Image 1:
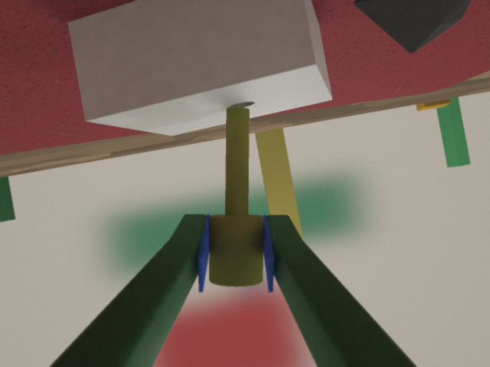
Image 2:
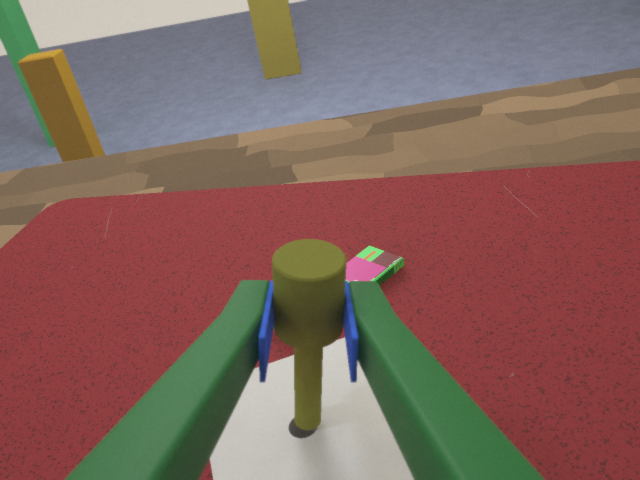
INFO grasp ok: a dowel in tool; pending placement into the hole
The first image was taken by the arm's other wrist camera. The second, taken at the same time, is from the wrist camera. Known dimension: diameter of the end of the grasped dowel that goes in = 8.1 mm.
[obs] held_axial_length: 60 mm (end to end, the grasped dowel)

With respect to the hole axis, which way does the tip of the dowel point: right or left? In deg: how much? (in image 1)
Right, 11°
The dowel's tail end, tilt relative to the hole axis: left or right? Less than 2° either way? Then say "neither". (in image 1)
Left
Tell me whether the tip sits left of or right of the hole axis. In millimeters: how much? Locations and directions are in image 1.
Left, 2 mm
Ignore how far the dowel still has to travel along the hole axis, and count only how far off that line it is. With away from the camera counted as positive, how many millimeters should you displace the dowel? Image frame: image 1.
-1 mm
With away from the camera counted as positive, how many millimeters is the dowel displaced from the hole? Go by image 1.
1 mm
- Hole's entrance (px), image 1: (241,105)
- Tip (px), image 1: (237,109)
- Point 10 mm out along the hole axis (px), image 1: (246,133)
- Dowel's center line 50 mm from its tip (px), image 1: (236,253)
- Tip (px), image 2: (307,419)
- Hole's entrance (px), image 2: (303,425)
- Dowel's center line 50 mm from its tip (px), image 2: (309,288)
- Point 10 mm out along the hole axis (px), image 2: (297,403)
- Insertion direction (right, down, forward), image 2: [0.17, 0.83, 0.53]
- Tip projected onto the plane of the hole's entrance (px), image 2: (308,421)
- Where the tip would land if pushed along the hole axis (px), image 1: (237,106)
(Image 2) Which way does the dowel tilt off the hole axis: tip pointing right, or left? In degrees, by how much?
Left, 11°
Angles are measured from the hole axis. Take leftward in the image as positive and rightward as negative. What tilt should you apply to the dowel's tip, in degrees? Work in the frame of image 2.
-11°
